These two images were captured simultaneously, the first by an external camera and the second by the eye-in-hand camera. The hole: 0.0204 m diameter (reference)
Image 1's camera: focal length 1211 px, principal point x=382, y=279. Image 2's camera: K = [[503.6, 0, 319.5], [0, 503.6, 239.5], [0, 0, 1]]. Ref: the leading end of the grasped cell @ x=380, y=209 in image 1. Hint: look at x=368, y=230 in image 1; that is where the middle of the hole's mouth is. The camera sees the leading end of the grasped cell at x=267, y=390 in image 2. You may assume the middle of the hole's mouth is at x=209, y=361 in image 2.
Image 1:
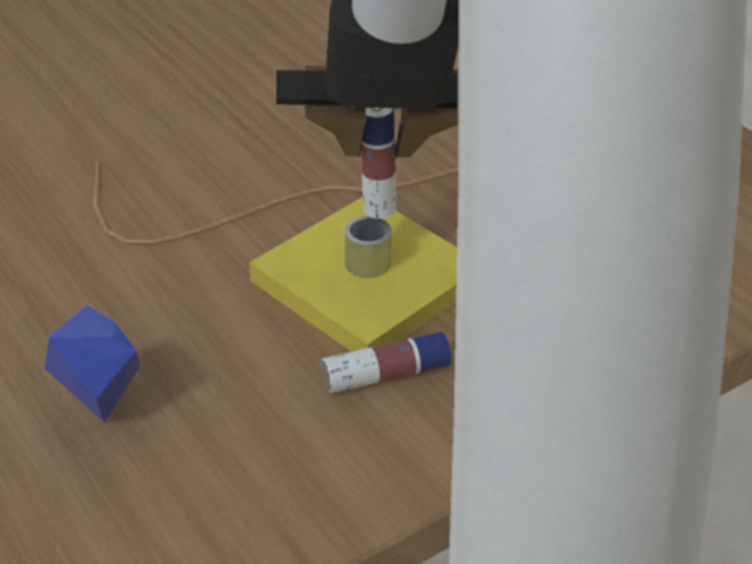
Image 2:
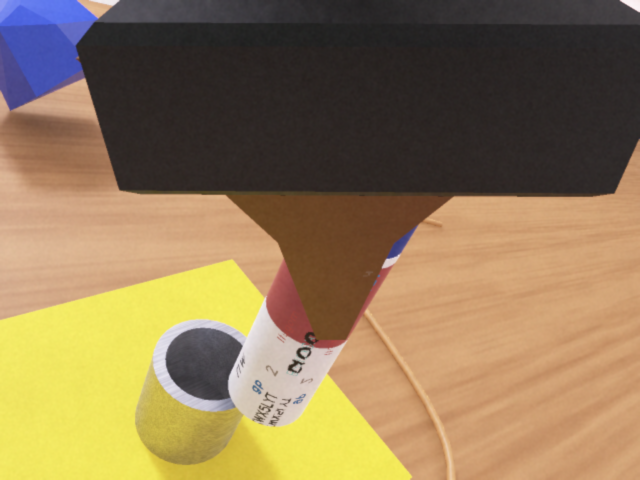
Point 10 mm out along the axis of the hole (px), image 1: x=368, y=215
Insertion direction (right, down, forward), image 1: [-0.02, 0.77, 0.64]
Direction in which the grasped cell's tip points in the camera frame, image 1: [0.03, 0.77, 0.64]
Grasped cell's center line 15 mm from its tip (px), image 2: x=290, y=347
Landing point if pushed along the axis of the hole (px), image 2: x=261, y=401
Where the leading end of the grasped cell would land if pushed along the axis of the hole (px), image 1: x=379, y=215
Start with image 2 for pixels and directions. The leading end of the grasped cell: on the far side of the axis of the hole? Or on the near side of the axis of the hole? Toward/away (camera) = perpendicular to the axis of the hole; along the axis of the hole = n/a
Near side
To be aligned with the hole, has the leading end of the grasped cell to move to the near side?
No
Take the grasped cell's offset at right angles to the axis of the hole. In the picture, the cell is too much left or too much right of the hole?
Too much right
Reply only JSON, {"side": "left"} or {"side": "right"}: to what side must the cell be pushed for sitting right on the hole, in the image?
{"side": "left"}
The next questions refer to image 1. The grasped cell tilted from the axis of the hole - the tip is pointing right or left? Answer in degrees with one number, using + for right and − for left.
+3
